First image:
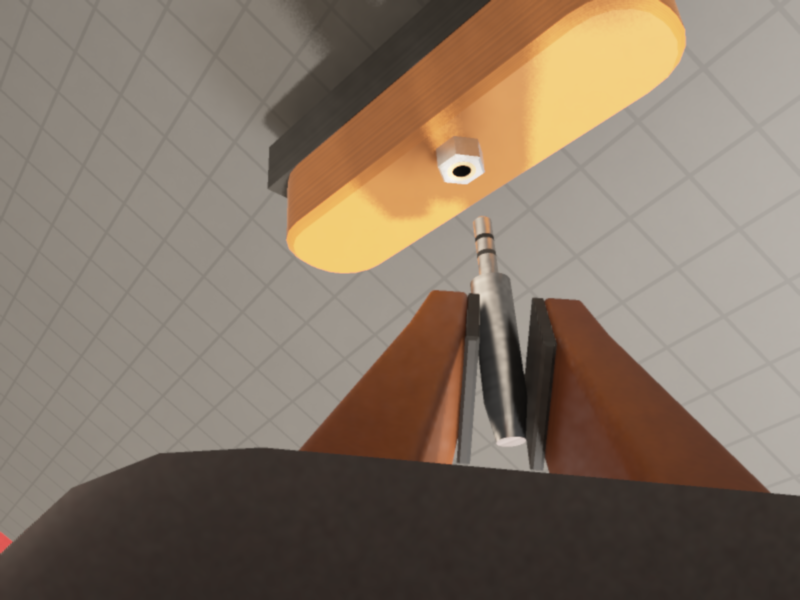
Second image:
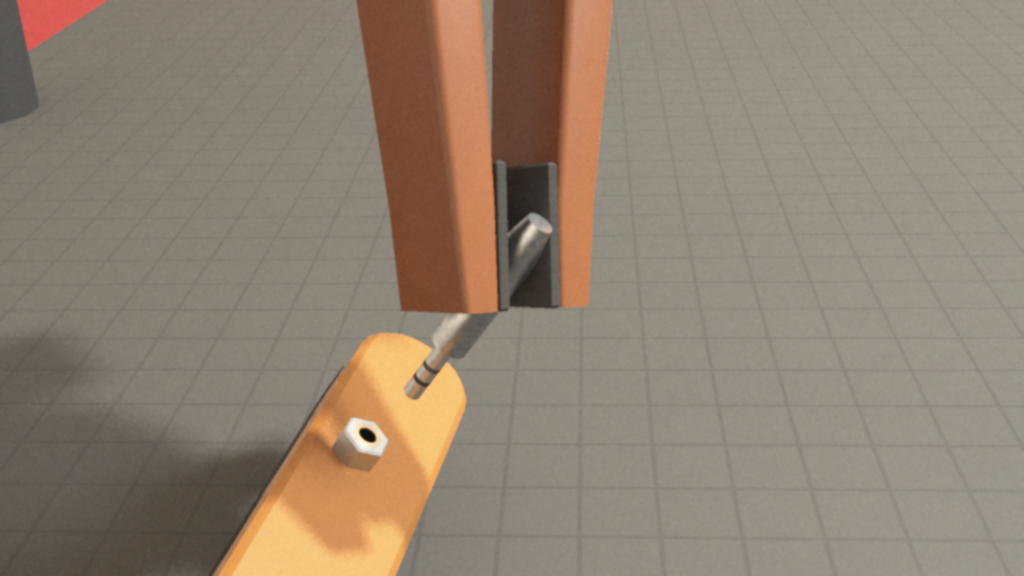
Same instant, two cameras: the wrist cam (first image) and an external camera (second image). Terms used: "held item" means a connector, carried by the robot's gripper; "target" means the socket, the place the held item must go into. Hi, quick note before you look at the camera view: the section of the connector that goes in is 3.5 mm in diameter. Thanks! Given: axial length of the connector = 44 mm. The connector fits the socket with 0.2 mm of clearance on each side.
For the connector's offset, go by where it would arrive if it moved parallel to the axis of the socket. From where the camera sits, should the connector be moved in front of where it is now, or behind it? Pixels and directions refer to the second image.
in front
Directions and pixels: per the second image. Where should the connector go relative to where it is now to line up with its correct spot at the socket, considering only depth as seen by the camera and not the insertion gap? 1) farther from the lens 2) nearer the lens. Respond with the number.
2
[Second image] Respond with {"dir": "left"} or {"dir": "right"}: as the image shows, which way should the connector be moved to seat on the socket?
{"dir": "left"}
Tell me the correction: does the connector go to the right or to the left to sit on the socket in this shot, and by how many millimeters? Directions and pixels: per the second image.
To the left, 2 millimeters
